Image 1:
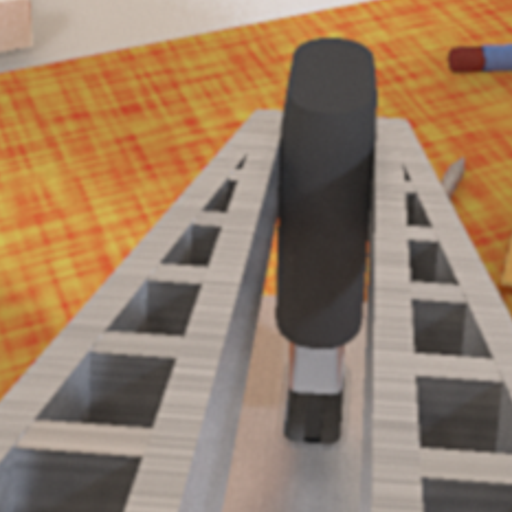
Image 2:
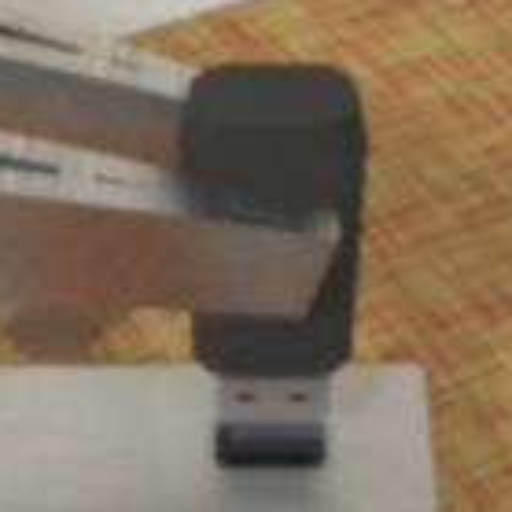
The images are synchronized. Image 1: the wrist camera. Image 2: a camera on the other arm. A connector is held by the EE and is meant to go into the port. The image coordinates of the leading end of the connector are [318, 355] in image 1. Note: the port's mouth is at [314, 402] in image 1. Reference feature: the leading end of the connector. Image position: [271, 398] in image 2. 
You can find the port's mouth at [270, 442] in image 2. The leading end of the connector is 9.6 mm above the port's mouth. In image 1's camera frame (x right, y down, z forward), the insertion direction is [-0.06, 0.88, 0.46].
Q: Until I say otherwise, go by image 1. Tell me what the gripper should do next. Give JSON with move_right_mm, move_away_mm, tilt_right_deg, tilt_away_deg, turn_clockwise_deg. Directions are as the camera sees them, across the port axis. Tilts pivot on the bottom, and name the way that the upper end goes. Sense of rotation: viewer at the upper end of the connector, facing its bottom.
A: {"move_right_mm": -0.1, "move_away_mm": 0.0, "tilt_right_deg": 0, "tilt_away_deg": 0, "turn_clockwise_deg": 0}
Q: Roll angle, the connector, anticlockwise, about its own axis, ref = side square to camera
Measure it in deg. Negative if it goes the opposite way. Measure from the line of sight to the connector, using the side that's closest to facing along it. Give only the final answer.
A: -2
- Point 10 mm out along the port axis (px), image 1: [317, 353]
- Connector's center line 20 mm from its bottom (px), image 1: [323, 250]
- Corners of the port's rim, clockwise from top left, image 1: [290, 361], [345, 365], [340, 445], [281, 441]
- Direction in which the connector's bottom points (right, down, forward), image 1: [-0.05, 0.88, 0.47]
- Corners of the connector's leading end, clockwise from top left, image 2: [215, 376], [327, 375], [329, 422], [214, 422]
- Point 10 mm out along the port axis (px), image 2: [271, 396]
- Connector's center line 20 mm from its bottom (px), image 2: [272, 292]
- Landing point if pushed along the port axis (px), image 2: [271, 443]
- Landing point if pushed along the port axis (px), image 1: [315, 401]
